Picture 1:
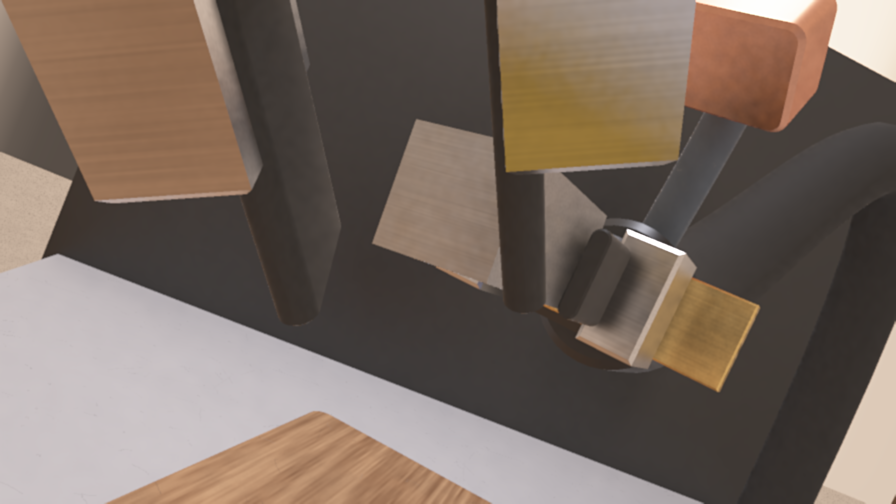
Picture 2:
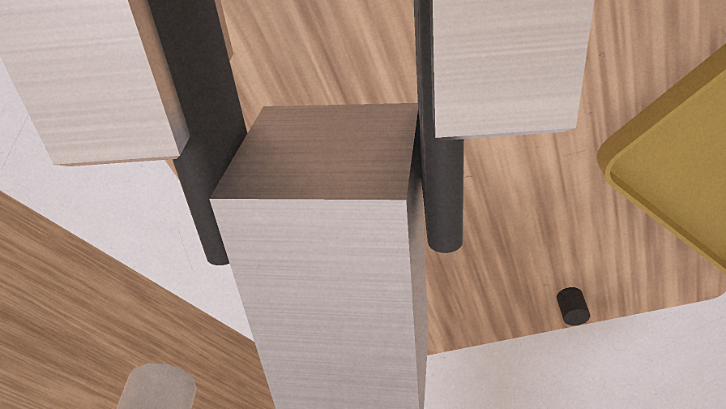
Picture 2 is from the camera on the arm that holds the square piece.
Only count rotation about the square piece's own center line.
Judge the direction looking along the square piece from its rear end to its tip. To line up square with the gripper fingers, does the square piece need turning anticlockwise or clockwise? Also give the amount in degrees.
7° anticlockwise

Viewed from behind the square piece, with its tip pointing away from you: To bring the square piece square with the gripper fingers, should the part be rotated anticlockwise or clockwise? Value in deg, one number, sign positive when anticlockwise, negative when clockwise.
7
